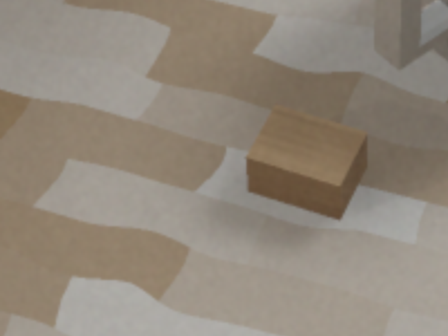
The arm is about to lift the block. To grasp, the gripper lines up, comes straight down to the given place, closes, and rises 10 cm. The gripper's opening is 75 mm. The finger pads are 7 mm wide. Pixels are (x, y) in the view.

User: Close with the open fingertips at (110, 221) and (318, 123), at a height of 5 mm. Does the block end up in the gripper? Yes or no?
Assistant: No
